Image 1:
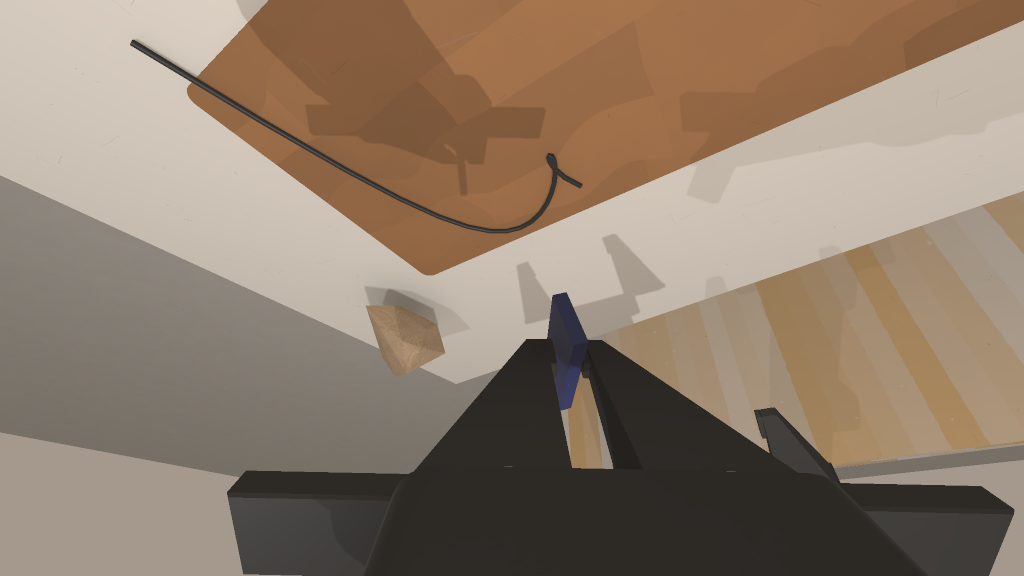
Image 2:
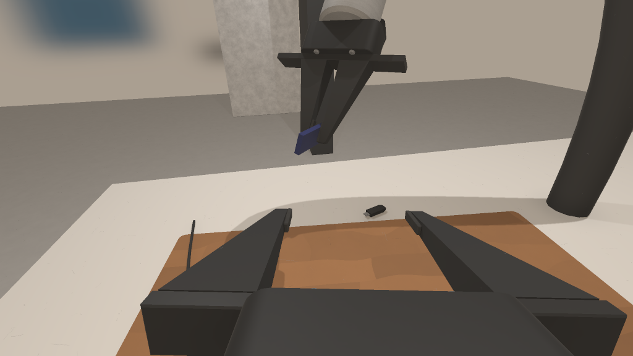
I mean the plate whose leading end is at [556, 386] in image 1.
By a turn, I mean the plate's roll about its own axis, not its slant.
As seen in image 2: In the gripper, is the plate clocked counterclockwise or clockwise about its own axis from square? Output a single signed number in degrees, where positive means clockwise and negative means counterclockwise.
16
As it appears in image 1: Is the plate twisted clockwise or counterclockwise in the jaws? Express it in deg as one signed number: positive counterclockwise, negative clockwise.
16
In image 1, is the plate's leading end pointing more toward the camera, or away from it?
away
